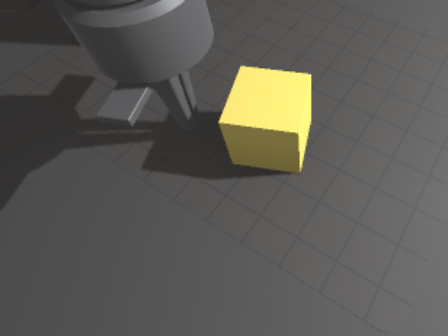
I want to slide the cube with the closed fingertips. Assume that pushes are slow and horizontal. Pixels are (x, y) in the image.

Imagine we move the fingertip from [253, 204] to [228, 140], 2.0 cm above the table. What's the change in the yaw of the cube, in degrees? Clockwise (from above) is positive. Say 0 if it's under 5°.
27
